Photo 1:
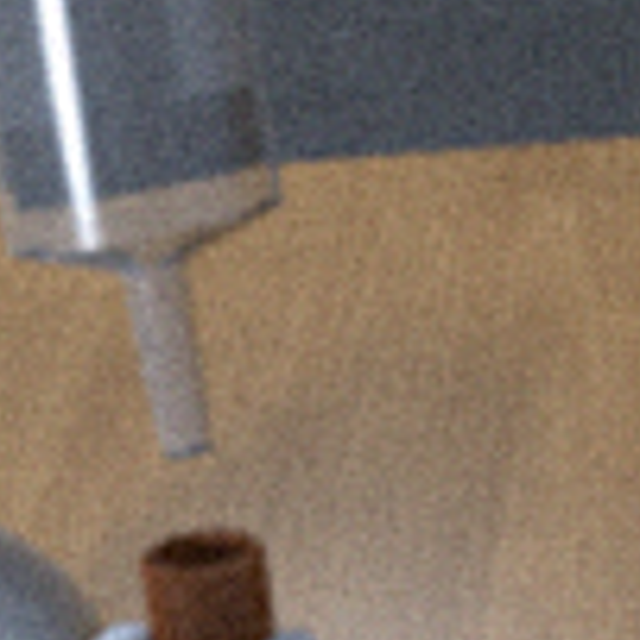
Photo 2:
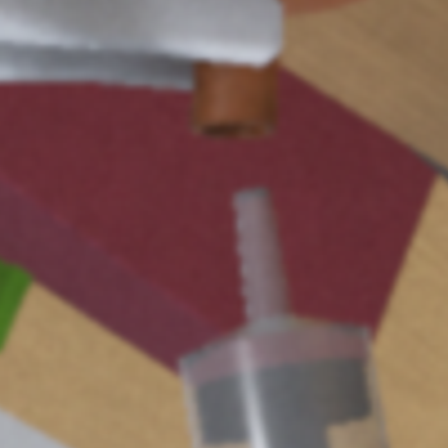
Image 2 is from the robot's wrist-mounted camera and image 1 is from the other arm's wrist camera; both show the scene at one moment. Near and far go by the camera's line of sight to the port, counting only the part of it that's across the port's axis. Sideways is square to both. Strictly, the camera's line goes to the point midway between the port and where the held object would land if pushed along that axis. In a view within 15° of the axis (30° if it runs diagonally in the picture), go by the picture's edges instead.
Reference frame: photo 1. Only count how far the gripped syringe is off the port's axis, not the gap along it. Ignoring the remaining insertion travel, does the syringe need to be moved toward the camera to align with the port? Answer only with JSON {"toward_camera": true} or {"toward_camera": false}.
{"toward_camera": true}
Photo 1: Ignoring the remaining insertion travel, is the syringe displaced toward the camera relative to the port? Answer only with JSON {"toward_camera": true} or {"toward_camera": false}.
{"toward_camera": false}
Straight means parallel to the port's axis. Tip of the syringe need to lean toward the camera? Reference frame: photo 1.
No
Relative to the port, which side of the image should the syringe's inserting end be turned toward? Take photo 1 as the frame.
Left
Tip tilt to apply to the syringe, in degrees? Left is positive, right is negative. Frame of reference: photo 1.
+4°
